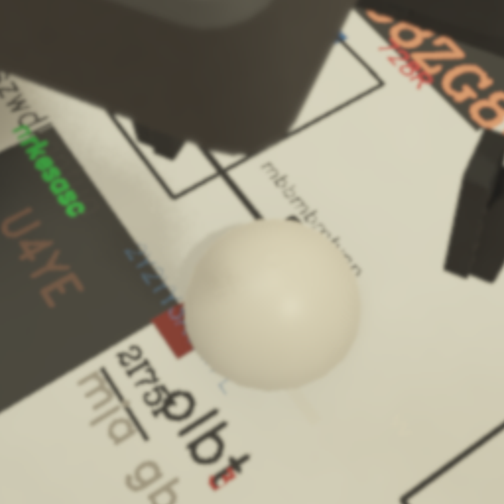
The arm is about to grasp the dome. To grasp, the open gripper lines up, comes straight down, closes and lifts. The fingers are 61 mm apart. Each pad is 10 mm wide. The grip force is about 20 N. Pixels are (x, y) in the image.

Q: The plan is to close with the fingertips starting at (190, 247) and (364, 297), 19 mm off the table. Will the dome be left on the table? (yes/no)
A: yes
